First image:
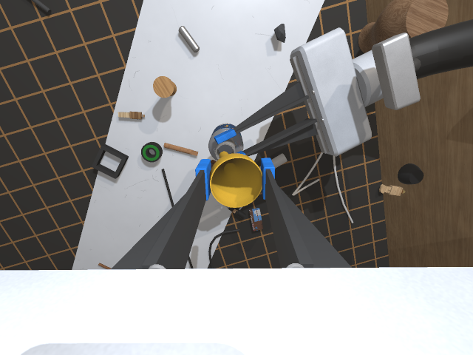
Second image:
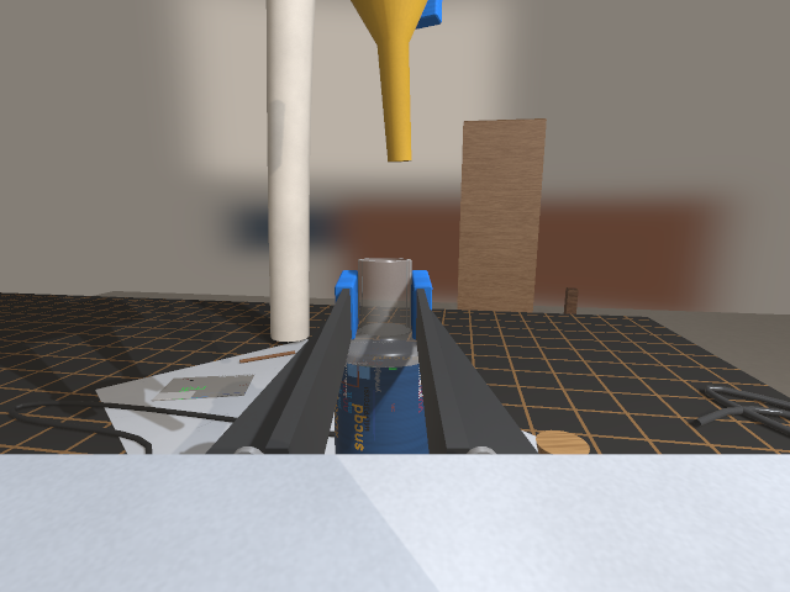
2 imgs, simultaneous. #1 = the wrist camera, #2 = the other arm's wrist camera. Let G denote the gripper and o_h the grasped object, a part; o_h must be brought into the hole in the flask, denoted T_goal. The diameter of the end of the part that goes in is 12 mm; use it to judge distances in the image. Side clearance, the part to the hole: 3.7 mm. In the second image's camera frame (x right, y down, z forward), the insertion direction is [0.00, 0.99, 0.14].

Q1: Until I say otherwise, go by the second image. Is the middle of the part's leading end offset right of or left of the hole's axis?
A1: right
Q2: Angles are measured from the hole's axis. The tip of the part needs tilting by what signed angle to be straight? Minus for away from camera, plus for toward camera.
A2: +7°
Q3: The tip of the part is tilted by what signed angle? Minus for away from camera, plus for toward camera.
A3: -7°
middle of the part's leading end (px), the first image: x=224, y=156
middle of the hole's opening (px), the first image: x=225, y=153
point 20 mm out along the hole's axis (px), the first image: x=224, y=157
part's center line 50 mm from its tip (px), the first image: x=231, y=172
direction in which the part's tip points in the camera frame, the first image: [-0.17, -0.33, 0.93]
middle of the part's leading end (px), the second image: x=399, y=161
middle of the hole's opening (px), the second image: x=384, y=259
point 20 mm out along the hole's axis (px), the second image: x=384, y=211
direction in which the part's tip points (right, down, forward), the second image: [0.06, 0.96, 0.27]
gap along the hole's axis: 39.6 mm
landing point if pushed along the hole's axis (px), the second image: x=399, y=259
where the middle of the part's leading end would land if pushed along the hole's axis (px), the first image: x=224, y=147
